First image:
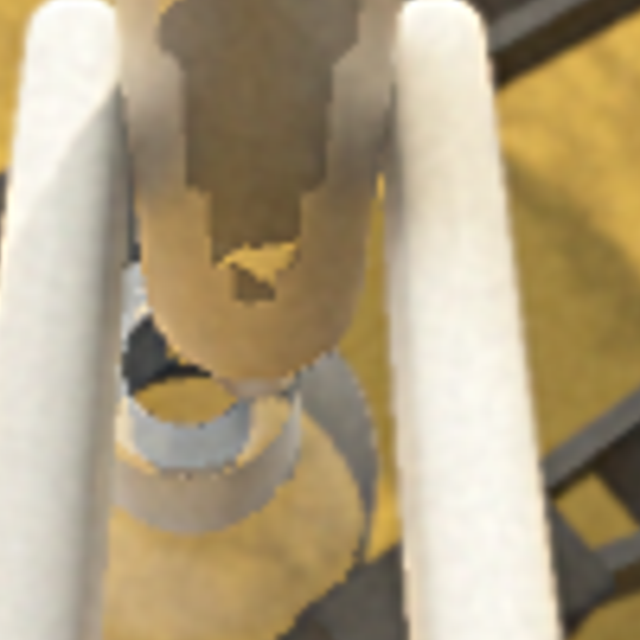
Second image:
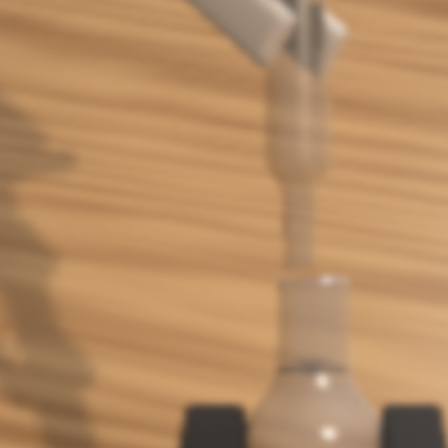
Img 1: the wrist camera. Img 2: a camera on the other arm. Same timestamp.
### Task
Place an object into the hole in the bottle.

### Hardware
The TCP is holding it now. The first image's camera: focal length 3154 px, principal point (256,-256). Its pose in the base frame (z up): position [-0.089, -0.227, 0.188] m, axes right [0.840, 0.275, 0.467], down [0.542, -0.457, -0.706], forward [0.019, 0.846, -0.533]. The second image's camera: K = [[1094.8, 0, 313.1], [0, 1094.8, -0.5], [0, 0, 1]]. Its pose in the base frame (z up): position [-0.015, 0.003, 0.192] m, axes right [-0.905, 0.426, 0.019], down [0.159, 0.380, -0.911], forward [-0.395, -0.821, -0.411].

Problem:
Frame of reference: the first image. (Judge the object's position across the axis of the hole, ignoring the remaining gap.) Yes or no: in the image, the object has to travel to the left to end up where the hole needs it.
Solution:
Yes

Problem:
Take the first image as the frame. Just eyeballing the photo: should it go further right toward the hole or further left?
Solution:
It should go further left.

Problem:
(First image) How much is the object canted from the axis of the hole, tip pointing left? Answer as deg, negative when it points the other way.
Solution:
0

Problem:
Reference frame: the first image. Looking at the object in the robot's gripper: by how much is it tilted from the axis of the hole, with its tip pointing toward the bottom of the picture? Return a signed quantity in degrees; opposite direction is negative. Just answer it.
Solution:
-1

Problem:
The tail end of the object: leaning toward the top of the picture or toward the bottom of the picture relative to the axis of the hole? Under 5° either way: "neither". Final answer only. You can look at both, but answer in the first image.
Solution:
neither
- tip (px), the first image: (252,355)
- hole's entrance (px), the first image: (187,360)
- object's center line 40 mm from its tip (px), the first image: (256,83)
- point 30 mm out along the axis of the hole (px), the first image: (173,162)
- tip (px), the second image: (299,267)
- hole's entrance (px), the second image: (313,278)
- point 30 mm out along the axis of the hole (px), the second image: (313,80)
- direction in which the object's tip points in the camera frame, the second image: [0.02, 0.97, -0.25]
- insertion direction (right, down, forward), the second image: [0.00, 0.97, -0.24]
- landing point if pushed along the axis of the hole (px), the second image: (299,278)
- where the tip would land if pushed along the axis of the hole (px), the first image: (252,364)
